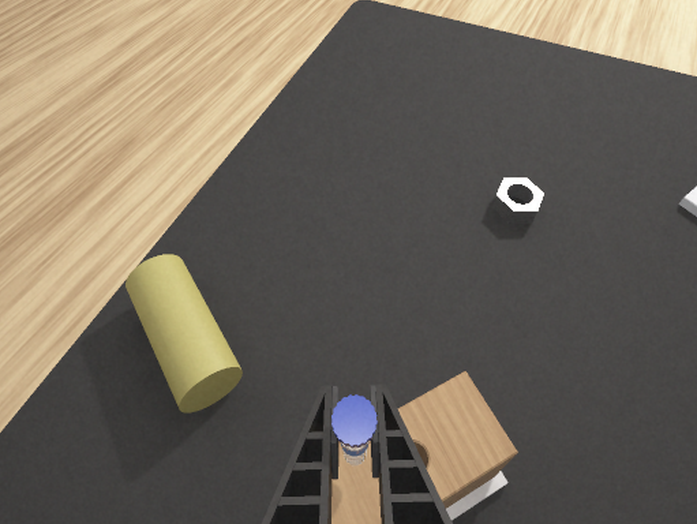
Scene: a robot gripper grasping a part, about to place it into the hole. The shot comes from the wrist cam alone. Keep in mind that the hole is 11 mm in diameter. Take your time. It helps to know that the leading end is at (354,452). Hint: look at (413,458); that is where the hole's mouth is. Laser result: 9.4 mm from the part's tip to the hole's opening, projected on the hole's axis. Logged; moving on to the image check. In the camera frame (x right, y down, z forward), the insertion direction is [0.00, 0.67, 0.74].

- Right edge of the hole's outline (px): (428,458)
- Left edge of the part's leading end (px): (344,452)
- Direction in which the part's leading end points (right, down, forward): [0.00, 0.57, 0.82]
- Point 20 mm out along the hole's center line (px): (418,444)
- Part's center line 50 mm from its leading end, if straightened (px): (355,408)
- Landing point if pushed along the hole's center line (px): (354,458)

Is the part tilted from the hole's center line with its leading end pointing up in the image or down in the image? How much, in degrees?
Up, 7°

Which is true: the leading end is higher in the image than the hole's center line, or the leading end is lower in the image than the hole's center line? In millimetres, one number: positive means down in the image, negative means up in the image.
0.2
